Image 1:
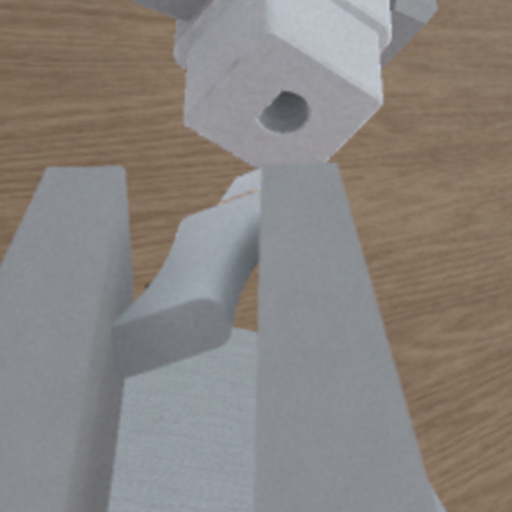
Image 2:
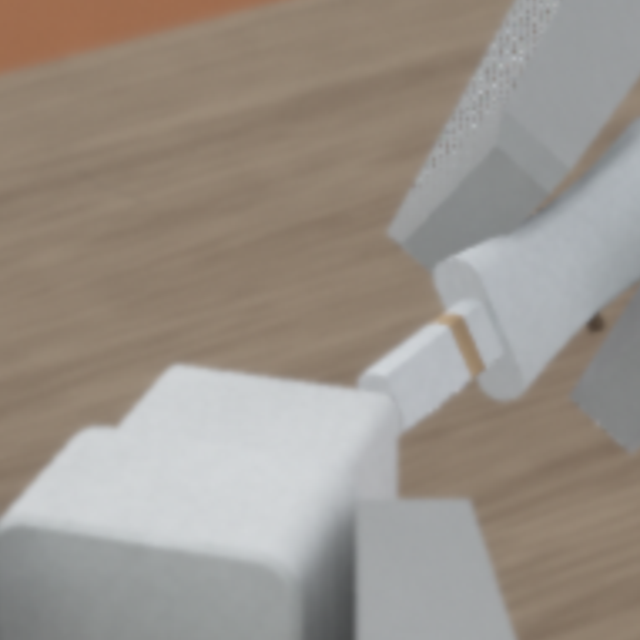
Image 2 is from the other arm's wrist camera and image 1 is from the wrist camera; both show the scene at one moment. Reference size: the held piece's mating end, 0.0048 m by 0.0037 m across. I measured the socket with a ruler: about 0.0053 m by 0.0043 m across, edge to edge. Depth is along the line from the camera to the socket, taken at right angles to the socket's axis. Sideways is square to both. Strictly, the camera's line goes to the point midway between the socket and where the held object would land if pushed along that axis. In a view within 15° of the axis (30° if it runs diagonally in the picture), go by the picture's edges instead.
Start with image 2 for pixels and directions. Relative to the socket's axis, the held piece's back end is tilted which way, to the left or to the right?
right
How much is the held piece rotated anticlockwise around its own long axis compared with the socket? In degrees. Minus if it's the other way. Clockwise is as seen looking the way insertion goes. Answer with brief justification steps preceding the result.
Across its leading end, its midline runs from (368, 372) to (397, 435)
Matched to the socket, that would run from (381, 373) to (384, 433)
So it's rolled about 26° clockwise
=> -26
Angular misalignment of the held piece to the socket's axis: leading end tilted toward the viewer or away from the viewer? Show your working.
Leading end at (383, 404)
30 mm back along its center line: (628, 215)
If it were straight, that would be at (496, 238)
The difference has a component of 107.0 px toward the viewer
At about 12.28 px/mm, that's 107.0 / 12.28 = 8.7 mm
Its back end leans asin(8.7 / 30) = 17° that way, so its leading end points away from the viewer
=> away
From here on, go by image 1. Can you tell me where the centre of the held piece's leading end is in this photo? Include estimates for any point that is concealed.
(260, 182)
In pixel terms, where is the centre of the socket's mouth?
(282, 113)
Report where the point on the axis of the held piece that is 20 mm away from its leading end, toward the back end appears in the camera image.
(212, 261)
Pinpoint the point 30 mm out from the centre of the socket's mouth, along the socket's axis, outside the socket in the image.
(282, 314)
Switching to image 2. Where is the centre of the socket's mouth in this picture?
(282, 486)
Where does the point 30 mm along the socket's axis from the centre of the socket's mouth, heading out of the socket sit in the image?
(415, 300)
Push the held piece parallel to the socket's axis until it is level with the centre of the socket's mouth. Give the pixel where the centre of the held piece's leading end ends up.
(322, 492)
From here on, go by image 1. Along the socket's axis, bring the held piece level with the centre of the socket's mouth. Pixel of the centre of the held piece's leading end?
(261, 101)
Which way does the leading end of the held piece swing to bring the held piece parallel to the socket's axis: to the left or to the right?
left
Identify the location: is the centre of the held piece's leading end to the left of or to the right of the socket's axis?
left
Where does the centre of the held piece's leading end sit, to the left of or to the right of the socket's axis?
left
